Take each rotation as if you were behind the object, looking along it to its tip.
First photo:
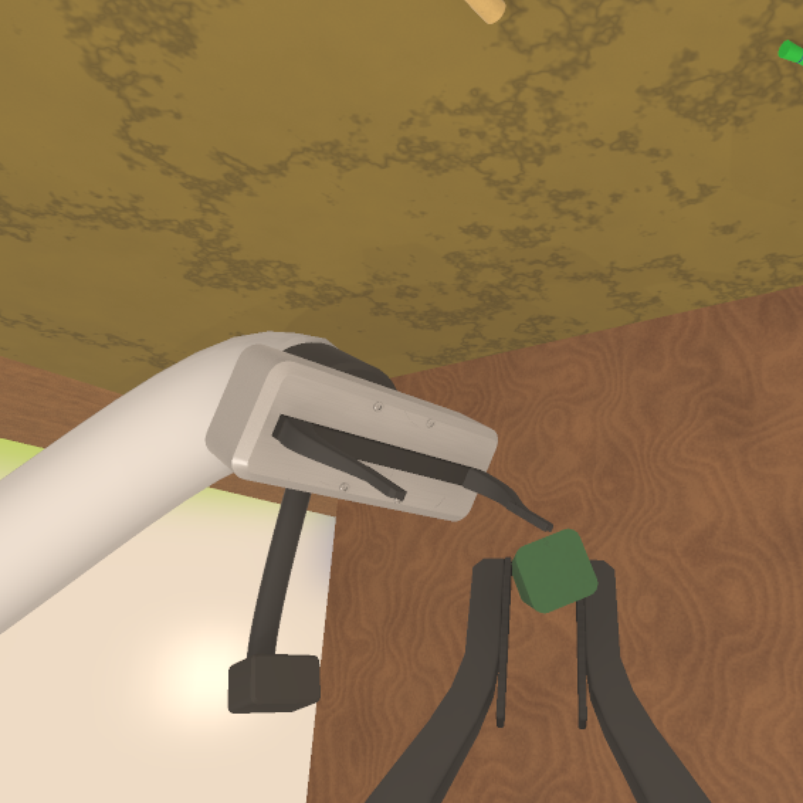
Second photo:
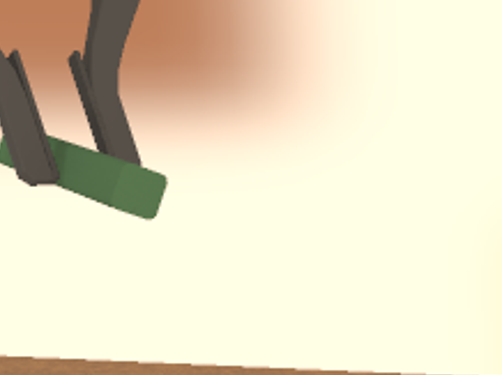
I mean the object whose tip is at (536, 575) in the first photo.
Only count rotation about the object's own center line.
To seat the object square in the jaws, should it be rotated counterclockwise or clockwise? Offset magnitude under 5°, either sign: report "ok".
Clockwise
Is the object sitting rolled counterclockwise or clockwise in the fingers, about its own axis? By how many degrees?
23° counterclockwise
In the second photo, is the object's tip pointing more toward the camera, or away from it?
Toward
